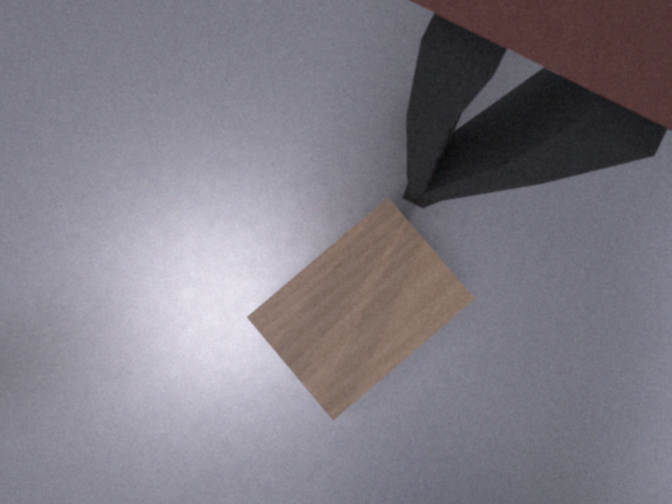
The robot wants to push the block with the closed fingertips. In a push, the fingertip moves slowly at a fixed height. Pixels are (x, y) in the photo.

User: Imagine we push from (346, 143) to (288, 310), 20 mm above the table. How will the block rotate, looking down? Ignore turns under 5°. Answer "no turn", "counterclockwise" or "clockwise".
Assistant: counterclockwise

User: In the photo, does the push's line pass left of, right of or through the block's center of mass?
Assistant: Left of it

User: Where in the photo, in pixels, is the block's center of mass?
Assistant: (357, 306)

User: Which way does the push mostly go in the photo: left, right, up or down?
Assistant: down
